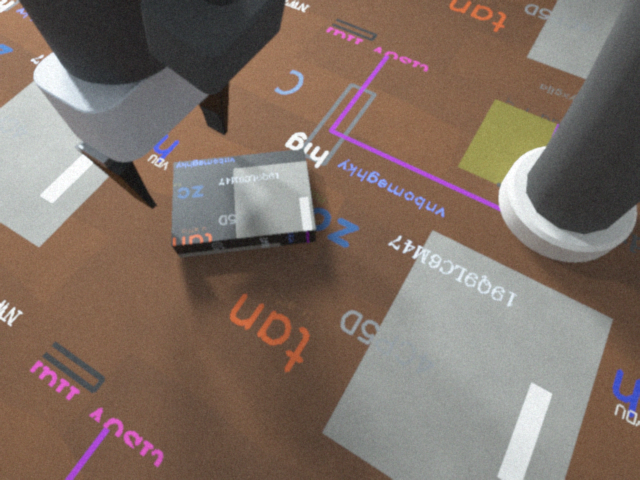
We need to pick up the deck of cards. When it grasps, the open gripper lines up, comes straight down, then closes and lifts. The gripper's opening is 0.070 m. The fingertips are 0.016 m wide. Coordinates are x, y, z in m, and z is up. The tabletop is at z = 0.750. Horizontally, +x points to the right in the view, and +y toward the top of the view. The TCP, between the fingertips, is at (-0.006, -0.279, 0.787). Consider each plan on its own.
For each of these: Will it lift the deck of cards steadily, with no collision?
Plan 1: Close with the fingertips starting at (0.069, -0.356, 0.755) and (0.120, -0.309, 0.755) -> No
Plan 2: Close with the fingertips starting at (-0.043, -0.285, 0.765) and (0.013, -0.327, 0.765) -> No
